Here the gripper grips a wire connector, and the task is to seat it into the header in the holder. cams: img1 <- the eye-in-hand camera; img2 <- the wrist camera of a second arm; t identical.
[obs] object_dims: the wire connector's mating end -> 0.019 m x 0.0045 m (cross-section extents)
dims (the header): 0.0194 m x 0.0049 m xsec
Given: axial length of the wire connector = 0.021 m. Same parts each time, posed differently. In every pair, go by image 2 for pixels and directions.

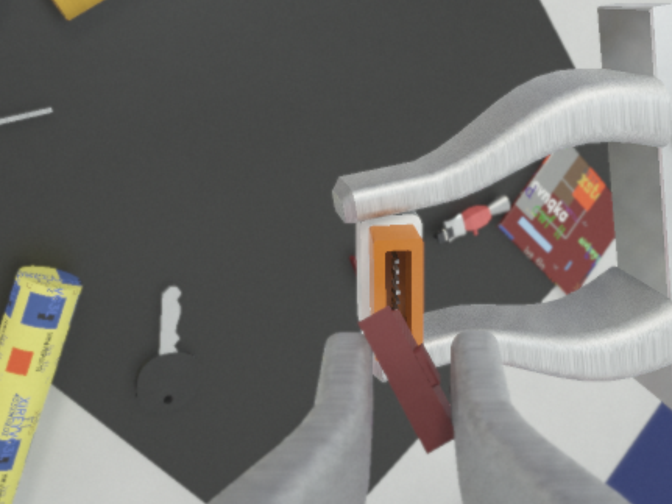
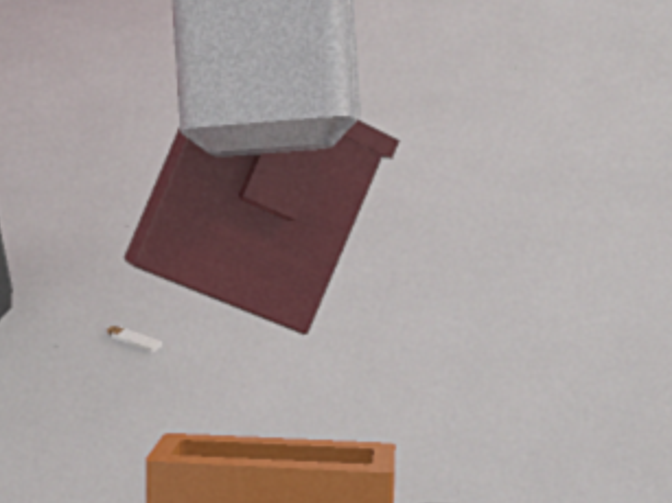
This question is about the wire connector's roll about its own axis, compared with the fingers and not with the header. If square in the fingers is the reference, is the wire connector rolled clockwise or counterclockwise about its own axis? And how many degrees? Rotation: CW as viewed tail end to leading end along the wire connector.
28 deg counterclockwise
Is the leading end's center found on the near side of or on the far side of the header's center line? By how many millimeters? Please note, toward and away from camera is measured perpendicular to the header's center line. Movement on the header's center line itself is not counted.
0 mm
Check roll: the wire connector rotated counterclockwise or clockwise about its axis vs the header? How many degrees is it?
28 deg counterclockwise
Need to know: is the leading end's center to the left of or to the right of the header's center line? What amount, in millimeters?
6 mm left
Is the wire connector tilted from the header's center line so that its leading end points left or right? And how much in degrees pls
23 deg left
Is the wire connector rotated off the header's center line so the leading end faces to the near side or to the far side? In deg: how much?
8 deg to the near side
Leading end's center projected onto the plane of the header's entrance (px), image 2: (215, 450)
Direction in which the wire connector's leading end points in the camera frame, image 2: [-0.39, 0.92, -0.02]
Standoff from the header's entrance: 15 mm

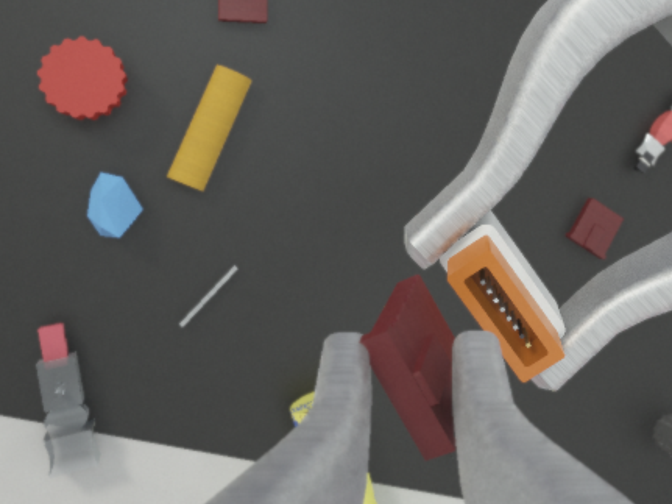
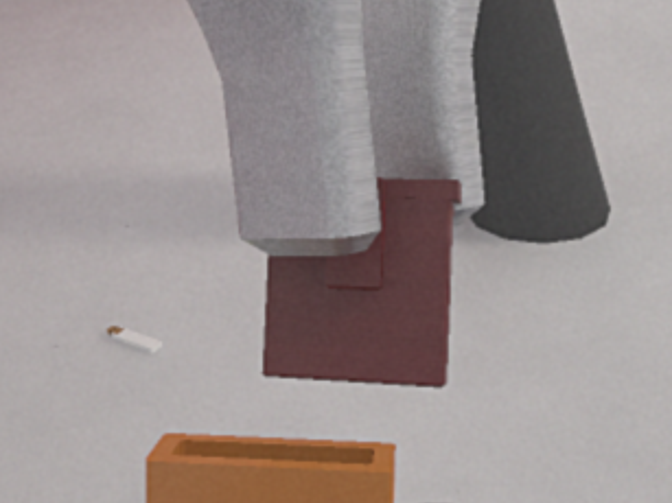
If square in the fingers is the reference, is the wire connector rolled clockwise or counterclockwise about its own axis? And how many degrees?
29 deg counterclockwise
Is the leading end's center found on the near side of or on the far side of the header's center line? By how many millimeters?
9 mm to the far side
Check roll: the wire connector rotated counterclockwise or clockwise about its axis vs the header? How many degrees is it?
7 deg clockwise
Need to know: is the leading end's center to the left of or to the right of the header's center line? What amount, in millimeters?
8 mm right
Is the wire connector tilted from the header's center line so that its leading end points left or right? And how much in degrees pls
2 deg left
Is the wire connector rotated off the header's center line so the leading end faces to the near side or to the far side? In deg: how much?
11 deg to the near side
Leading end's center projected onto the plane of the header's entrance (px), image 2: (353, 425)
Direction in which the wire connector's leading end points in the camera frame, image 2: [-0.05, 1.00, -0.06]
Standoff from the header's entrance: 5 mm
